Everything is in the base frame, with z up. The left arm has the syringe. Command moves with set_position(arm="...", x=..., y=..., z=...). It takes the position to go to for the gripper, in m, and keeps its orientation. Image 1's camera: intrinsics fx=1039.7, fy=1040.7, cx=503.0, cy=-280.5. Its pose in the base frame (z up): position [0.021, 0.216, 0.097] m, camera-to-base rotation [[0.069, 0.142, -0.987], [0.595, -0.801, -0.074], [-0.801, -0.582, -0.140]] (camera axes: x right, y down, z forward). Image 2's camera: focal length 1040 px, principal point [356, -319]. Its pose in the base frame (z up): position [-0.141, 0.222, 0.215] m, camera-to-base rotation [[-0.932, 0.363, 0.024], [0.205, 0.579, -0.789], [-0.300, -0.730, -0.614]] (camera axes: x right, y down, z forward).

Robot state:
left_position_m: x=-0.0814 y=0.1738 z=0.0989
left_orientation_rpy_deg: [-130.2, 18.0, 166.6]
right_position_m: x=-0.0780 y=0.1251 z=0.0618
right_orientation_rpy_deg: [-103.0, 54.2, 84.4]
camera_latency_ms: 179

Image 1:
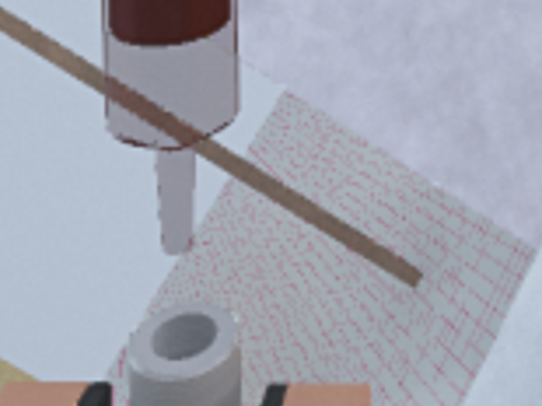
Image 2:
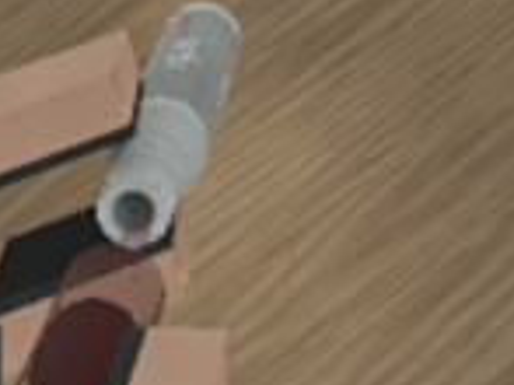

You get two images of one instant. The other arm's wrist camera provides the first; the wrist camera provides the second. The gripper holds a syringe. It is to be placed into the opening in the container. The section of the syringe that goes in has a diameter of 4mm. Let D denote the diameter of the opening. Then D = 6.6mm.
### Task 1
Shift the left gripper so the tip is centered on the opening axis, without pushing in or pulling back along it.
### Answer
set_position(arm="left", x=-0.0781, y=0.1745, z=0.0979)

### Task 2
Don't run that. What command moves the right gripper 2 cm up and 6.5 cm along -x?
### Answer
set_position(arm="right", x=-0.1430, y=0.1251, z=0.0818)
